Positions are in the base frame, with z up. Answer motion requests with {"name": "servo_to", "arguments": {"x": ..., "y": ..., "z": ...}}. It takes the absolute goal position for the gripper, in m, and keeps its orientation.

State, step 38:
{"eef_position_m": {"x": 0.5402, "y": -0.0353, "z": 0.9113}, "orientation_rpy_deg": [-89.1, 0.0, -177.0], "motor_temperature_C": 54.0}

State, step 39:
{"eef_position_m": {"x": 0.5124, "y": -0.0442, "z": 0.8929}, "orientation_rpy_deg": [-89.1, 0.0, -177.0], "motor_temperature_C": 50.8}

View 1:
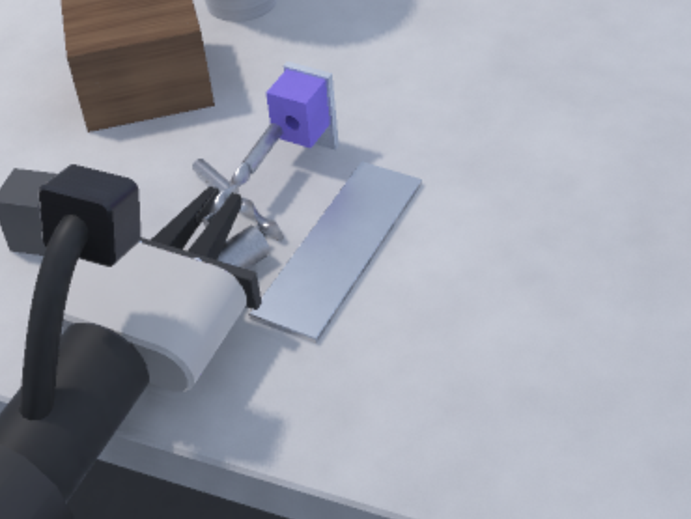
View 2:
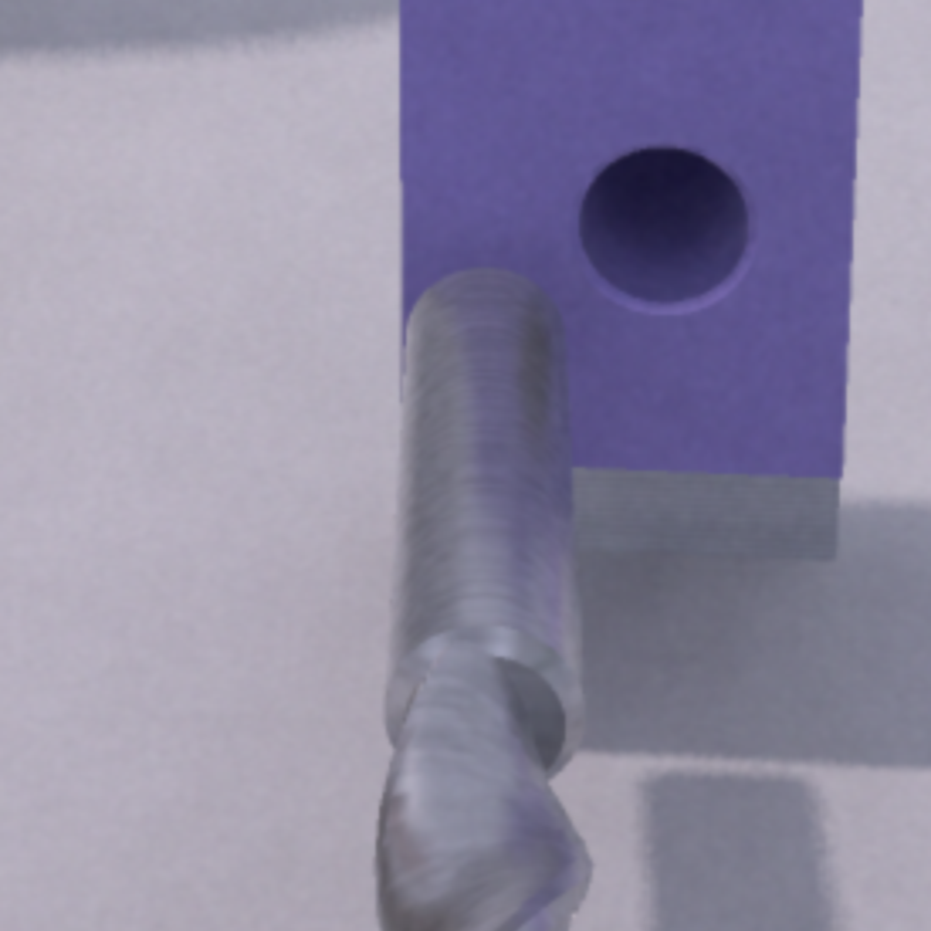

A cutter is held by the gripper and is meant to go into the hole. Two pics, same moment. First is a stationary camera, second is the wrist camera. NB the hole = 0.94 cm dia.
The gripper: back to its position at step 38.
{"name": "servo_to", "arguments": {"x": 0.5402, "y": -0.0353, "z": 0.9113}}
